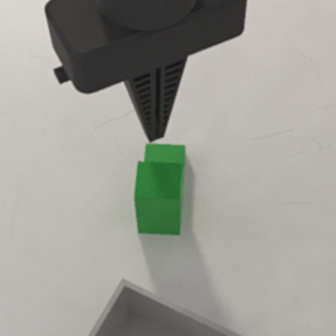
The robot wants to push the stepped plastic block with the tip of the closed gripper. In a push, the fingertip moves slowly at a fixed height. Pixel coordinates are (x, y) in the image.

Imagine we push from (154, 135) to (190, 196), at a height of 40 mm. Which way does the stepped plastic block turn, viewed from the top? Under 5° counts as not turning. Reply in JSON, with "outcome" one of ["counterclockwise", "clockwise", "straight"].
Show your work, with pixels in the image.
In the image, it goes mostly down.
The center of mass is at (160, 192). Projected to the push's height, it's at (159, 181).
The push's line passes right of the center of mass.
Pushing down, right of the center of mass, turns it clockwise.
Answer: {"outcome": "clockwise"}
